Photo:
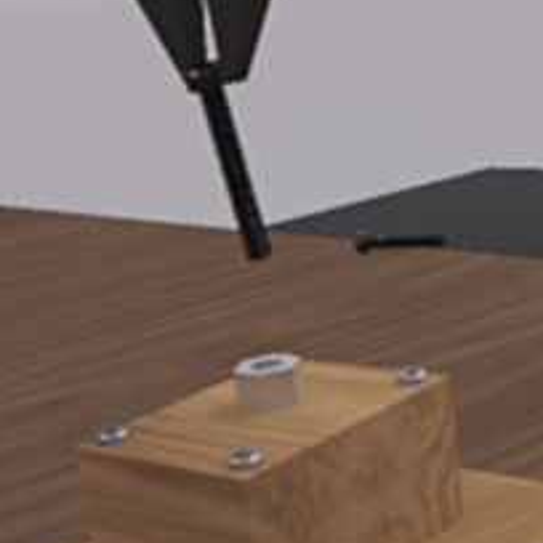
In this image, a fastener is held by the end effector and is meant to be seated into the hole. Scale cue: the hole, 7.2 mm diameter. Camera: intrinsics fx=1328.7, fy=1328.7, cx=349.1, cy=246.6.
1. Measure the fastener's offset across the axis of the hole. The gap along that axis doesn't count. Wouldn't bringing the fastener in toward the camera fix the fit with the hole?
Yes
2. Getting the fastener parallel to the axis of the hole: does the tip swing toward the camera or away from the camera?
Toward
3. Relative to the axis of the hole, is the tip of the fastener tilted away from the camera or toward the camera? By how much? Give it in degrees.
Away, 10°
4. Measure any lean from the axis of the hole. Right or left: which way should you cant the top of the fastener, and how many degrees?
Right, 8 degrees
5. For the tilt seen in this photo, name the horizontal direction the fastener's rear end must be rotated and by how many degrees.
Right, 8°
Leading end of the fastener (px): (259, 257)
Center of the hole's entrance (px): (266, 364)
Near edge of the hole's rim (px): (267, 368)
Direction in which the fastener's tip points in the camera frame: [0.24, 0.90, 0.37]
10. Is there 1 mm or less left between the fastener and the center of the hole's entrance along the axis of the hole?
No
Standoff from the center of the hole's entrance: 22.1 mm
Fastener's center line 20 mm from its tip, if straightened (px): (246, 164)
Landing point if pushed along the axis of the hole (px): (274, 357)
